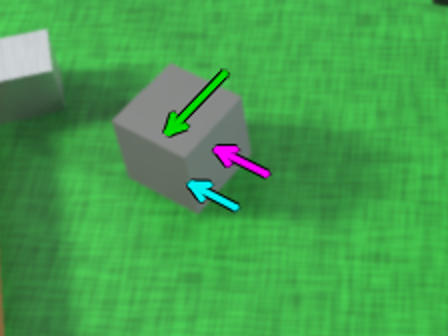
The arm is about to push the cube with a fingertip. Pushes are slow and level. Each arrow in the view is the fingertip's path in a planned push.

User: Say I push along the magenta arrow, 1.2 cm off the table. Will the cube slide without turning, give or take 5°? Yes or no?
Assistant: No
